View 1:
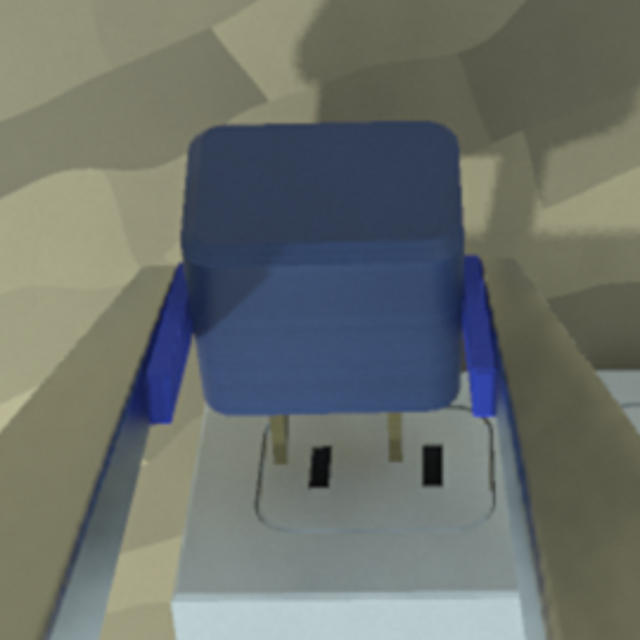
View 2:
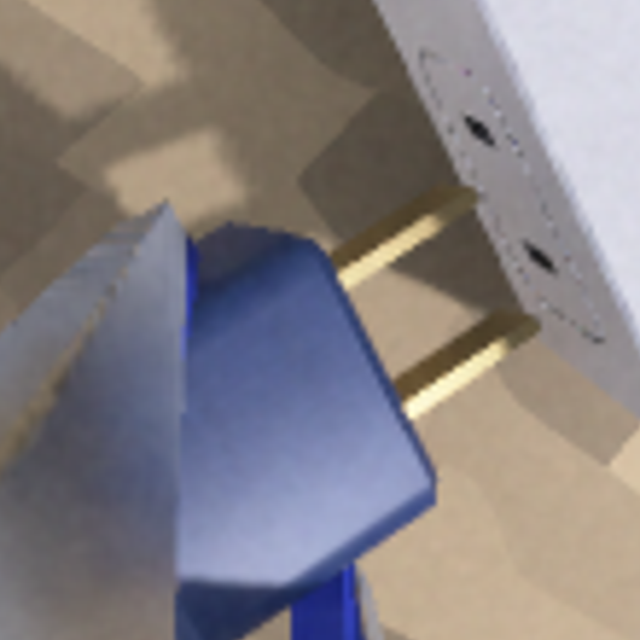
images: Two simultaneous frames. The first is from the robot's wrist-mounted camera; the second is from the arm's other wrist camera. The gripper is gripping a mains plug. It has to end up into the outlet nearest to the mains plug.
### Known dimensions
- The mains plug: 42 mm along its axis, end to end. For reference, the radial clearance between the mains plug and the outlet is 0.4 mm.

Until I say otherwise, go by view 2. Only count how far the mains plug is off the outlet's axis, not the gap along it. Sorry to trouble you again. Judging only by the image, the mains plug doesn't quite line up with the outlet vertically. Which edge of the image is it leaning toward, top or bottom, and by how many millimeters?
Bottom, 3.8 mm
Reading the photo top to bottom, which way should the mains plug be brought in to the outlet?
Toward the top
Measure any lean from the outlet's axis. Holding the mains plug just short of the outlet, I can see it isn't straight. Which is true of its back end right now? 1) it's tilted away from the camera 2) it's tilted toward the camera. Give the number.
2
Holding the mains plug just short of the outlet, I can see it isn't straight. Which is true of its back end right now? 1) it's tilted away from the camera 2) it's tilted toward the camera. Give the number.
2
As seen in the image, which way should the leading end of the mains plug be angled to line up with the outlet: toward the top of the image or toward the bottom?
bottom
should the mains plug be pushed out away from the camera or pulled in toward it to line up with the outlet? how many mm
pulled in toward the camera, 1.6 mm
